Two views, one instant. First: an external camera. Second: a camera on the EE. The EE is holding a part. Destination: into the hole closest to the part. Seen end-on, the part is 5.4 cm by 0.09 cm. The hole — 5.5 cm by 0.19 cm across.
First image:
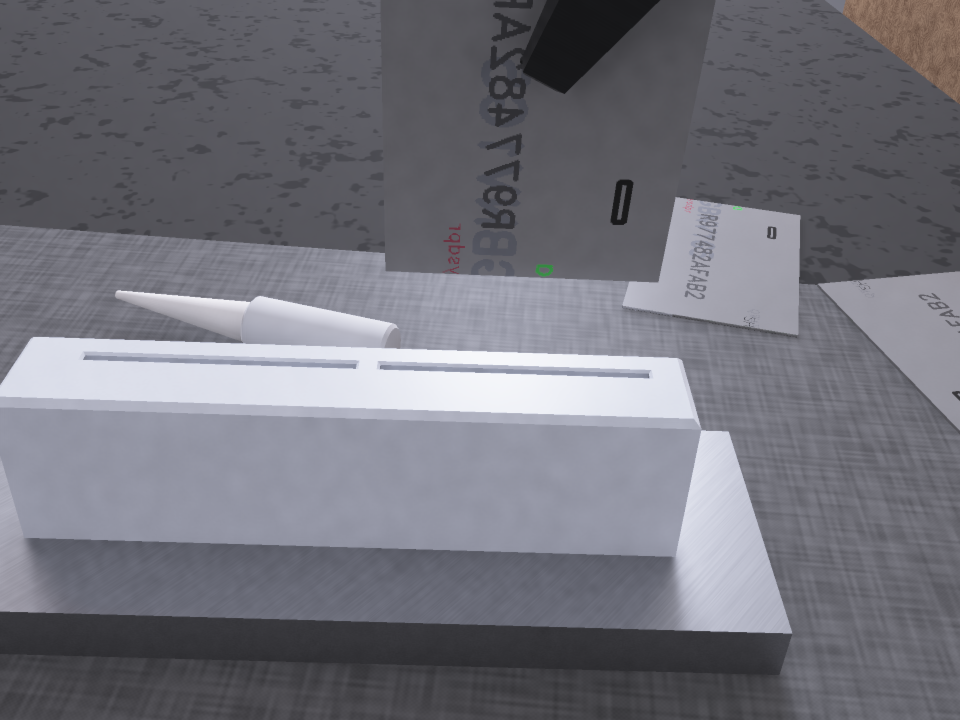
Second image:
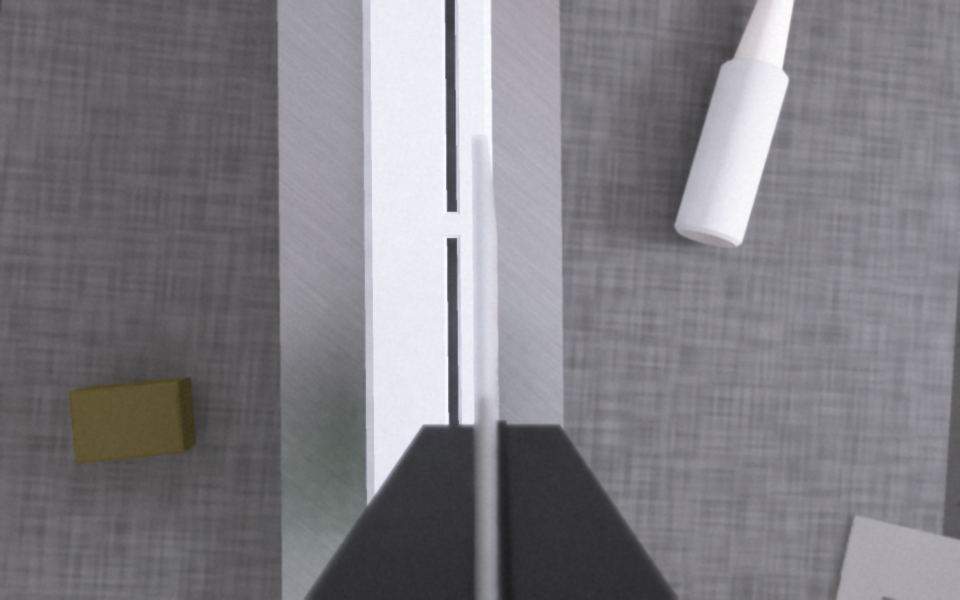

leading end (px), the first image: [522, 276]
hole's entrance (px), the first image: [515, 369]
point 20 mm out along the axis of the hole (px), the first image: [521, 284]
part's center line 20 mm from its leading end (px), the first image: [530, 189]
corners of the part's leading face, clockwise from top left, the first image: [392, 269], [650, 280], [651, 282], [392, 272]
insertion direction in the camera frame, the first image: [-0.04, 0.82, 0.57]
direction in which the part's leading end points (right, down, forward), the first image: [-0.05, 0.75, 0.66]
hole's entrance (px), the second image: [453, 387]
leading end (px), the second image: [495, 401]
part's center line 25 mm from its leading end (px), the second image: [494, 425]
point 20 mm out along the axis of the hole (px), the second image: [461, 400]
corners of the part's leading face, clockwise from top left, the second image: [491, 243], [496, 243], [499, 559], [494, 559]
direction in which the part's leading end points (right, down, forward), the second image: [0.01, 0.00, 1.00]
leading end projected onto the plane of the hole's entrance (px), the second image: [483, 389]
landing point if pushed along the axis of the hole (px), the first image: [516, 354]
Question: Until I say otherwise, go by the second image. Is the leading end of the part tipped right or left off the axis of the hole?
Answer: right
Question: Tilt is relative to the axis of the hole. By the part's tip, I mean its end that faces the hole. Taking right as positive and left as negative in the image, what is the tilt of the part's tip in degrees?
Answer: 7°
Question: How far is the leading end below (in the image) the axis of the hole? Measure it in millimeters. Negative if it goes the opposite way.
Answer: 0
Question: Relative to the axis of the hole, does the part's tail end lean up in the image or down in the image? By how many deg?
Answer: 1 degree down
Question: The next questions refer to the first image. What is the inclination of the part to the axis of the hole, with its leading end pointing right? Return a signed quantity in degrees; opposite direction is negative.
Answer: -1
